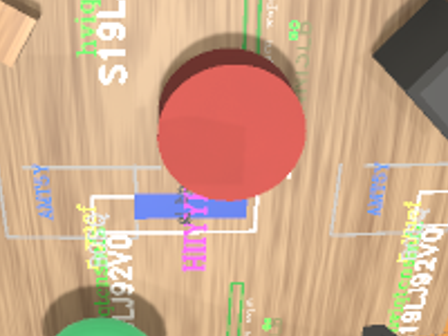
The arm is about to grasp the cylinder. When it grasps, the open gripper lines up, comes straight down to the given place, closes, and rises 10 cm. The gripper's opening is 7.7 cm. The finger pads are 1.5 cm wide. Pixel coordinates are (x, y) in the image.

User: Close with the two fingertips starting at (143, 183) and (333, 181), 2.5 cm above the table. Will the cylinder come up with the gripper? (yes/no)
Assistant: no
